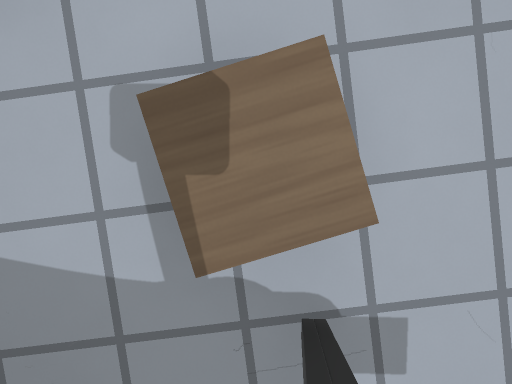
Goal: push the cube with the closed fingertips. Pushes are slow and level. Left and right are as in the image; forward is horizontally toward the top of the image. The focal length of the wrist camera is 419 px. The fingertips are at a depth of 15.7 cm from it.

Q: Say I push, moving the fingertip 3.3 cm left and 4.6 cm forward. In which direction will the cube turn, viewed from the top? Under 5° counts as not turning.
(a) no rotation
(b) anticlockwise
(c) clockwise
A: c
